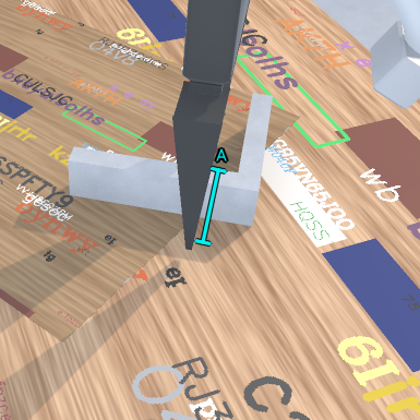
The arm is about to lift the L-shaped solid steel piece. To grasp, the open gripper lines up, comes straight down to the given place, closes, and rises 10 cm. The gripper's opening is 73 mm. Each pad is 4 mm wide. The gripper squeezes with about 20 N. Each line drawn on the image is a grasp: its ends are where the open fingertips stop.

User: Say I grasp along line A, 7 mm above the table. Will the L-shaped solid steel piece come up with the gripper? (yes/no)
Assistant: yes
